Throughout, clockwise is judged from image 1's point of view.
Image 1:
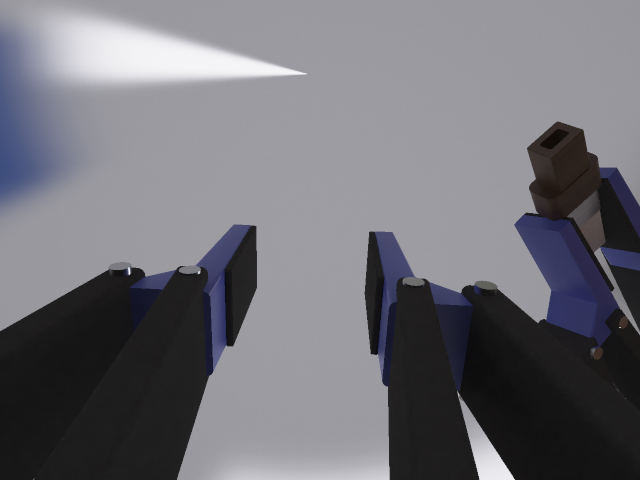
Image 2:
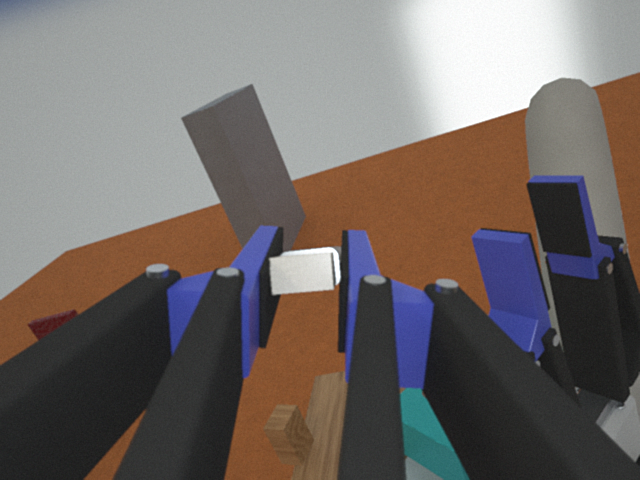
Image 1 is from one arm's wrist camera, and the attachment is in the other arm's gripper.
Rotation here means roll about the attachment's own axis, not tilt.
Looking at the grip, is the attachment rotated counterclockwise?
no

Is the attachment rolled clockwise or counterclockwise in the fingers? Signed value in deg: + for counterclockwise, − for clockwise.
-8
